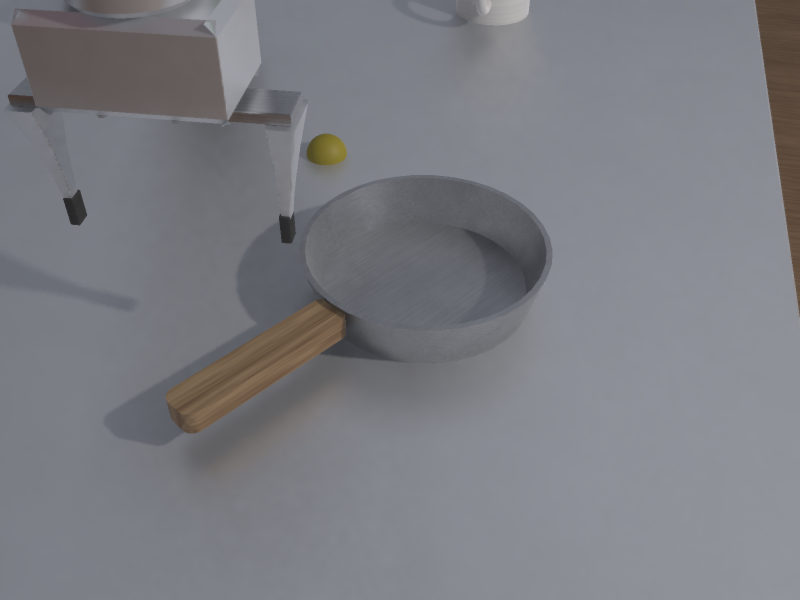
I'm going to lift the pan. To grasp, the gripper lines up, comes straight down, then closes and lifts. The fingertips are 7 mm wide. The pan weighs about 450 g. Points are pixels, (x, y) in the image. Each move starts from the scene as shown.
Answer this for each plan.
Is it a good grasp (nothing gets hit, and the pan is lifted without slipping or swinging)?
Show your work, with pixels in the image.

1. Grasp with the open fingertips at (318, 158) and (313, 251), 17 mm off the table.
Way in: a finger hits the pan at (305, 232).
Answer: No.

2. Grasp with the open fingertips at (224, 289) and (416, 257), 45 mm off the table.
Way in: clear.
Between the pads: nothing. They close 11 mm short of it.
Answer: No.
